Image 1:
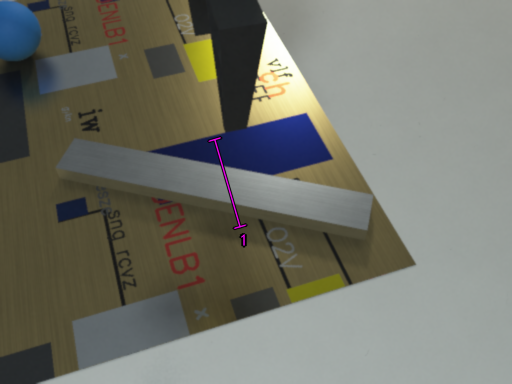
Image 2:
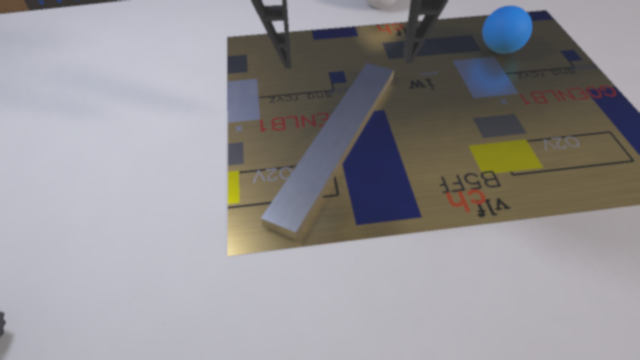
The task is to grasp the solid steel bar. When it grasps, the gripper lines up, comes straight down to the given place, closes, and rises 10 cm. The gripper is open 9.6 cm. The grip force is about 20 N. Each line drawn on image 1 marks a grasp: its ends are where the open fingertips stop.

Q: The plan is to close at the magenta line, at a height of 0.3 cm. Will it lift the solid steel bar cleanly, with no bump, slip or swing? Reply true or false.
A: false

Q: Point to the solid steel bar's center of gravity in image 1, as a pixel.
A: (211, 186)
